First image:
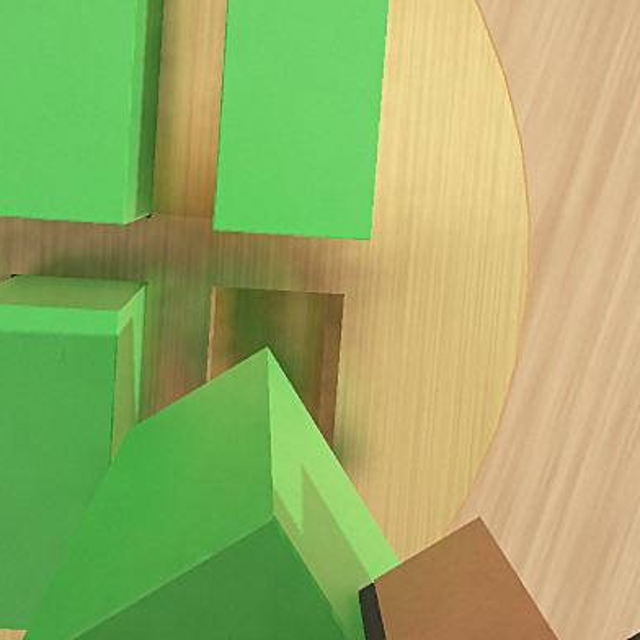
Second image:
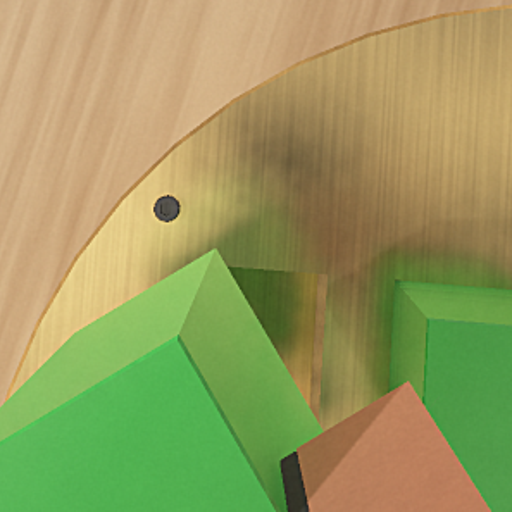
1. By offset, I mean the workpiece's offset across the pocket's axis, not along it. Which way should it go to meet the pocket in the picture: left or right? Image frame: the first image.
Left
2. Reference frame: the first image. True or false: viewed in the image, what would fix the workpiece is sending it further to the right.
False
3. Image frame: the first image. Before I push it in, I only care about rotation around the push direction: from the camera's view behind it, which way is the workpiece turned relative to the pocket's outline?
Counterclockwise
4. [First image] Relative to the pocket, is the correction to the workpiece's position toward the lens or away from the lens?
Toward the lens
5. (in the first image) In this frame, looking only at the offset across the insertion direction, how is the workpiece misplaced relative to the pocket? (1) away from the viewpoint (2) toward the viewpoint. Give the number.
1
